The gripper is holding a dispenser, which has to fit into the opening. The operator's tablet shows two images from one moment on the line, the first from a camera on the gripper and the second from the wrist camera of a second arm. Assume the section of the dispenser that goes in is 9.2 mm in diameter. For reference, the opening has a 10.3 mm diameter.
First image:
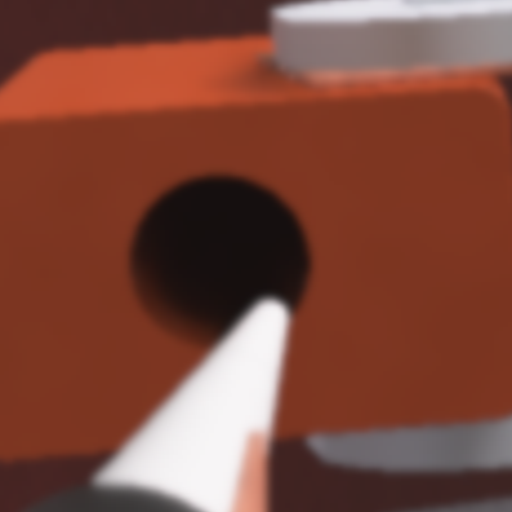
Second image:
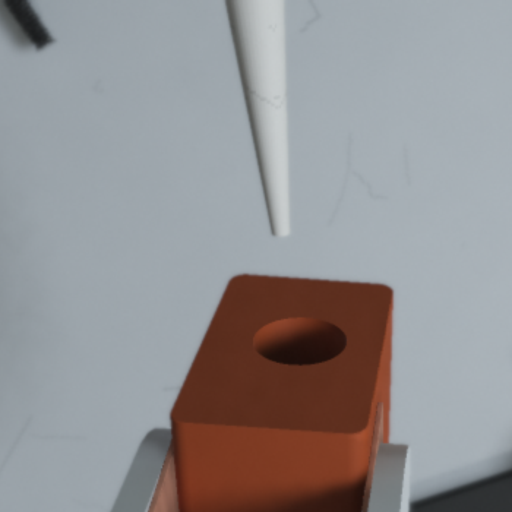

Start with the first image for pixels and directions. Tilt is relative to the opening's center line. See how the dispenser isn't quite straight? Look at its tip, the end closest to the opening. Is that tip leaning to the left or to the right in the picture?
Right
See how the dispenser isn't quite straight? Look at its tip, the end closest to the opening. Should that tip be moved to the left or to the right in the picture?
Left
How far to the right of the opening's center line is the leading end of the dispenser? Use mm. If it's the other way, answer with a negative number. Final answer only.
3.1
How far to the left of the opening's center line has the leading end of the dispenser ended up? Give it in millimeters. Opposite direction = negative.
-3.1
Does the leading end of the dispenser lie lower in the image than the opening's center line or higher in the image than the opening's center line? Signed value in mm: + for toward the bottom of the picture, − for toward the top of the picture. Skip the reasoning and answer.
1.0
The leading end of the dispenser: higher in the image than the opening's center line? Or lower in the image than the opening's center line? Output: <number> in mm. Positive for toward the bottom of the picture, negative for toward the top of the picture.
1.0
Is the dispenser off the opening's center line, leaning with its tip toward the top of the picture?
Yes
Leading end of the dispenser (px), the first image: x=269, y=318
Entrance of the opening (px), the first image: x=220, y=263
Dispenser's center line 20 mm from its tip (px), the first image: x=217, y=425
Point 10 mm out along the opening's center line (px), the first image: x=212, y=288
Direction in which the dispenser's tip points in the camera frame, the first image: [-0.01, -0.26, 0.97]
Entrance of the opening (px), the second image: x=300, y=340
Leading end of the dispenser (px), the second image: x=280, y=233
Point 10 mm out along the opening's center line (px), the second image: x=298, y=259
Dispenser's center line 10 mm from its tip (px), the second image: x=269, y=136
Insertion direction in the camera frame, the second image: [-0.08, 0.83, 0.55]
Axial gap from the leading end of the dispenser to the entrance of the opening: 14.4 mm
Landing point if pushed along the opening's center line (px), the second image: x=284, y=354
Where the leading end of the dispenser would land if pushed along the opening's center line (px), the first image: x=275, y=279
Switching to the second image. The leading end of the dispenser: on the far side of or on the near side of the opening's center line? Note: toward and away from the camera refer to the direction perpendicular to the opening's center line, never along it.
Near side
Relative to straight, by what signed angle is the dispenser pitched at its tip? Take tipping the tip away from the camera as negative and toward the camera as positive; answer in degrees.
+7°
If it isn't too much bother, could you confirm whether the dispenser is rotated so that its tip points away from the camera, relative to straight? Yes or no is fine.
No
